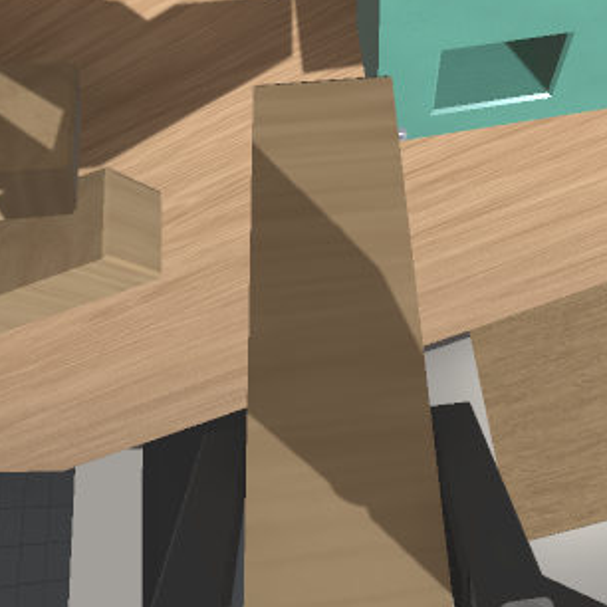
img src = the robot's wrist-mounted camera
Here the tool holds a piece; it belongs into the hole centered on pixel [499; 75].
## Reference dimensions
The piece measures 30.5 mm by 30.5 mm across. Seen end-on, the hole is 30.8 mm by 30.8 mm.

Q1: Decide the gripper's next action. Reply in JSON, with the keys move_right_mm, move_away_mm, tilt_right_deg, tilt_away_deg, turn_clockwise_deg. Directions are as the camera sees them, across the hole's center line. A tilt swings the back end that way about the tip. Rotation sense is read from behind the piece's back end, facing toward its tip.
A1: {"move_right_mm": 42.8, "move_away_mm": 7.7, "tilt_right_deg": 3, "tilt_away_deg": 7, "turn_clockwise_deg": -1}
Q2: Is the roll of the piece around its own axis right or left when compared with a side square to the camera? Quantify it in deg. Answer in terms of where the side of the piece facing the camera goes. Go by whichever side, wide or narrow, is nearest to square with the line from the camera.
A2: Left, 0.1°
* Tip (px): x=324, y=114
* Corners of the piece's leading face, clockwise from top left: x=259, y=84, x=385, y=75, x=383, y=141, x=268, y=150
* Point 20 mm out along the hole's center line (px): x=519, y=151
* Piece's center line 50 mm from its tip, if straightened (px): x=355, y=342
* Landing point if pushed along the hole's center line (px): x=322, y=98
